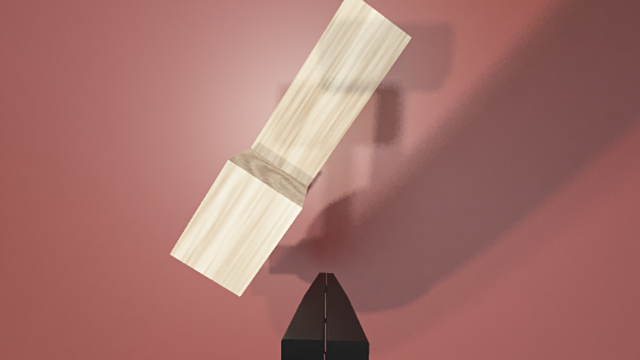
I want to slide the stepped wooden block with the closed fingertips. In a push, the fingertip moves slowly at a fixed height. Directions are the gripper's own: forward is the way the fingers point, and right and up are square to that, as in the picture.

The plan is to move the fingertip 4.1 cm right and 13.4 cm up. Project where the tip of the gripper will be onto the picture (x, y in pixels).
(423, 5)

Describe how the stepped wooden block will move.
It slides along with almost no turn.

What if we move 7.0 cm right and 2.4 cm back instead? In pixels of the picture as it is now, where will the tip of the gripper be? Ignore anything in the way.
(479, 311)
